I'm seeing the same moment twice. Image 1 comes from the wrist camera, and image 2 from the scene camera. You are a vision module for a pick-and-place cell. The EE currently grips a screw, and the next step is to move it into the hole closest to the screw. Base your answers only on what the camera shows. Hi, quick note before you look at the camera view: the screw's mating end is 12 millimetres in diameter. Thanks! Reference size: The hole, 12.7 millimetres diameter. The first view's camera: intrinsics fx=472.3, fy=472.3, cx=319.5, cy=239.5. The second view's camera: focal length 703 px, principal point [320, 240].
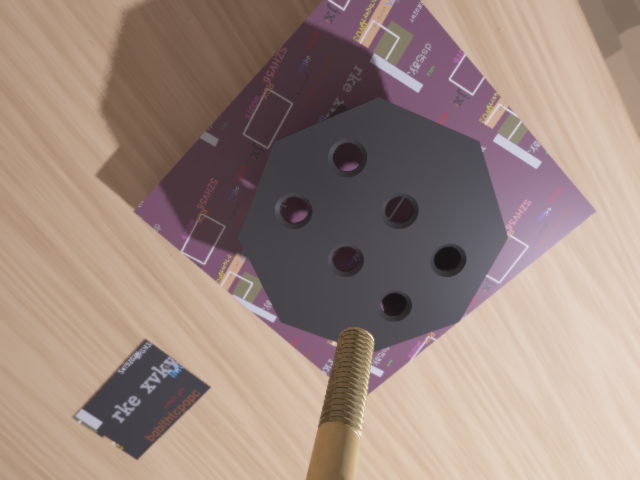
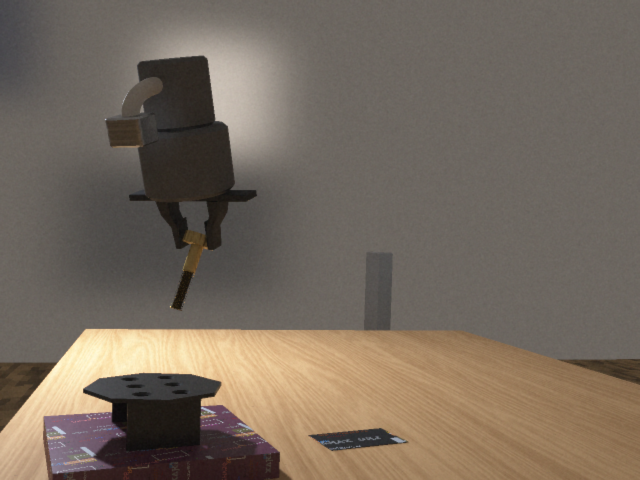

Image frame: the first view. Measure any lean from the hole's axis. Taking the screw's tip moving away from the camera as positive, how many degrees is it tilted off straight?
-11°
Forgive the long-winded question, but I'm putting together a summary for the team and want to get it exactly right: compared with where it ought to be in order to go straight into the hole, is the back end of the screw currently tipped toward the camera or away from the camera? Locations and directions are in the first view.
Away
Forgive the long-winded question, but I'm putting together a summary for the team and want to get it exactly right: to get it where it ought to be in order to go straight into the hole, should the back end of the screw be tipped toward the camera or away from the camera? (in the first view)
Toward
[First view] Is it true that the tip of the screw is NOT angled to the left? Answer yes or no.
yes
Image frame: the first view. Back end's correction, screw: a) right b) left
a
